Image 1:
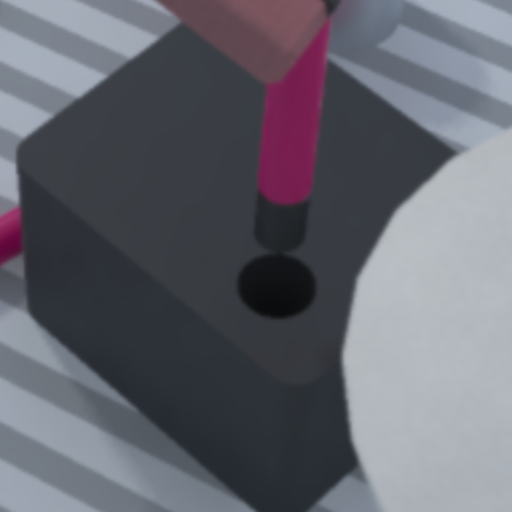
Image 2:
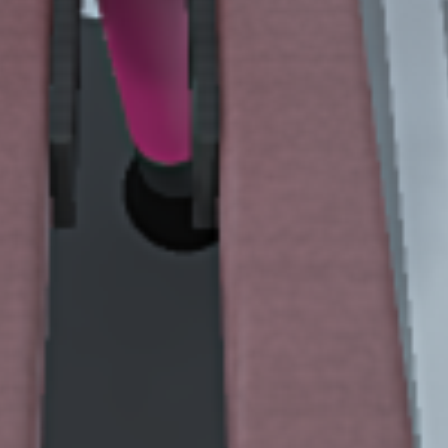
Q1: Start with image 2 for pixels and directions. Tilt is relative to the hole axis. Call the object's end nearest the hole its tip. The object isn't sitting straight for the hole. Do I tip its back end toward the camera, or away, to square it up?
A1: Away
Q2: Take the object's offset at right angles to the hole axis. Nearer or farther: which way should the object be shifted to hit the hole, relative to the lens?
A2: Farther
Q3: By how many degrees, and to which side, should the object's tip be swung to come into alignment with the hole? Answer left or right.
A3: 5 degrees, left
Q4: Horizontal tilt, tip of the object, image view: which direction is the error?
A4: Right
